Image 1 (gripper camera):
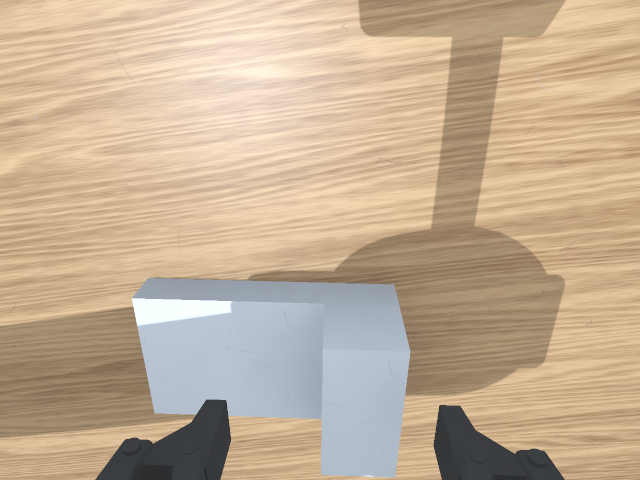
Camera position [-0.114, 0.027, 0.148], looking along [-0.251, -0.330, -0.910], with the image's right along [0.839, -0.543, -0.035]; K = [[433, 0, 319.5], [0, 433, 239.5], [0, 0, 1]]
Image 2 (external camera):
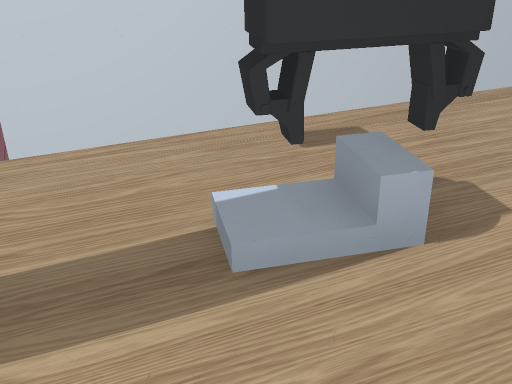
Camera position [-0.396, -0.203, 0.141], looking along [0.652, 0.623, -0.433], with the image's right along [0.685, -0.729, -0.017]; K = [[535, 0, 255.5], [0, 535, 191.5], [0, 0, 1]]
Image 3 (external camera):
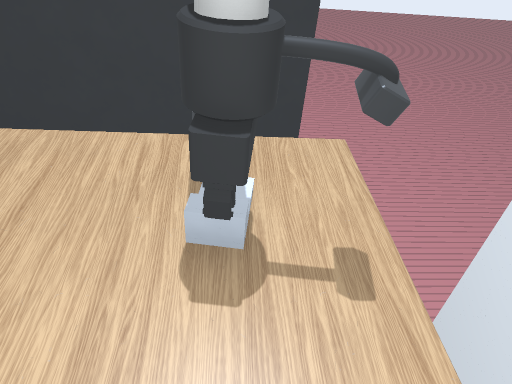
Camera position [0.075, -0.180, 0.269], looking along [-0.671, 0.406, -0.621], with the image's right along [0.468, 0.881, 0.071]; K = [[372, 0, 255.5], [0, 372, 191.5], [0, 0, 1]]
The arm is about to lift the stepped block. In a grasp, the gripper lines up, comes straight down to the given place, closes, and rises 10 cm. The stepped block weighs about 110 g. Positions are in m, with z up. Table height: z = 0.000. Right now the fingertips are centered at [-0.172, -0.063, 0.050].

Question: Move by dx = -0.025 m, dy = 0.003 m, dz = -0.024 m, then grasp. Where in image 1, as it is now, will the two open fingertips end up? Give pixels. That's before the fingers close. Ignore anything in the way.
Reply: [187, 390] and [358, 394]

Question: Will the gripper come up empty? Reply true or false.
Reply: true
